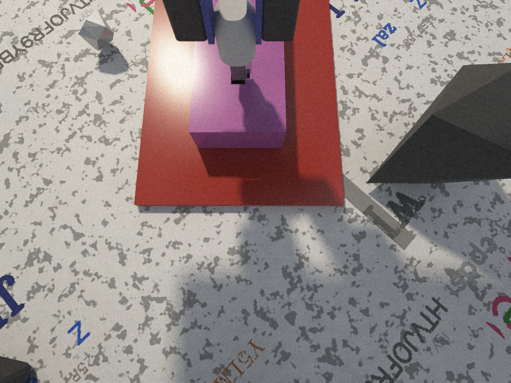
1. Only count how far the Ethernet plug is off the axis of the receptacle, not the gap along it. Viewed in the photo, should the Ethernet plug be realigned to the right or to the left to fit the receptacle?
Left
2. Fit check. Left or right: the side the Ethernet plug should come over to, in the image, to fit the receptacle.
Left
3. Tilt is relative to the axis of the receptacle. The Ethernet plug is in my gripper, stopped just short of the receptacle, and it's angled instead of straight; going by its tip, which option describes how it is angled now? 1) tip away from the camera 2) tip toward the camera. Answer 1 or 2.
1
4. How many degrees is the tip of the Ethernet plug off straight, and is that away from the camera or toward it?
5°, away from the camera
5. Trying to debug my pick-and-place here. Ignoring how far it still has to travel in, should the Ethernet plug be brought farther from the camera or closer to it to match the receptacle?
Farther
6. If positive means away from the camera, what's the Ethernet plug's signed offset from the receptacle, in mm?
-3 mm
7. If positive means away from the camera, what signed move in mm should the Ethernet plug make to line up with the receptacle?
+3 mm
